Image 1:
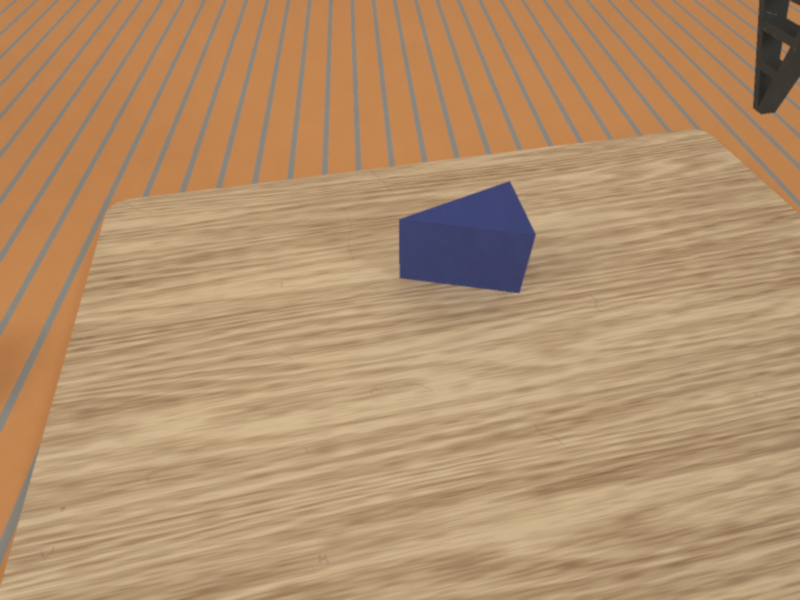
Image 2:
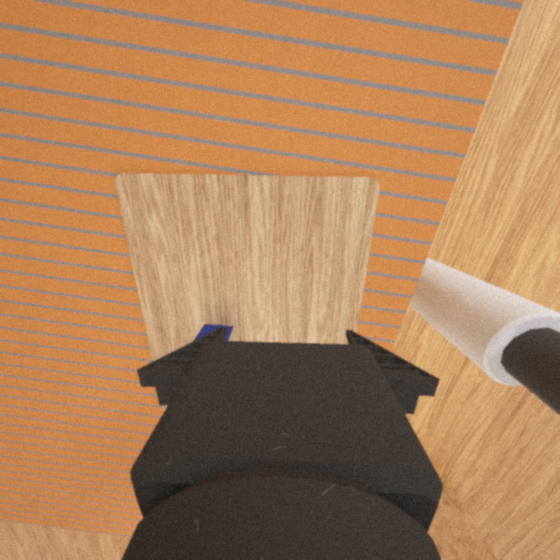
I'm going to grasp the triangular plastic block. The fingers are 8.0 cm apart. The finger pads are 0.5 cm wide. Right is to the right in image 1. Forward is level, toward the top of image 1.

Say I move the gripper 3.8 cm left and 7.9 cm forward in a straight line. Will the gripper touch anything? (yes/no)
no
